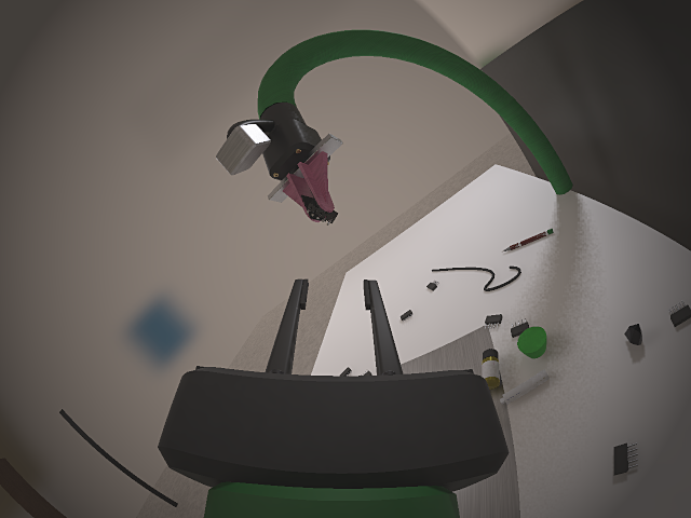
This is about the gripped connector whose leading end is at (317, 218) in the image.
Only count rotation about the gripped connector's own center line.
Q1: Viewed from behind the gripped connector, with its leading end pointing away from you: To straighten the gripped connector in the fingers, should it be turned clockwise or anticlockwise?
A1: anticlockwise
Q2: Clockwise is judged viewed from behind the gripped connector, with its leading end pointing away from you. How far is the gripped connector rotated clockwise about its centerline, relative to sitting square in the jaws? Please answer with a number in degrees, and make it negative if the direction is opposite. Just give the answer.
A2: 15
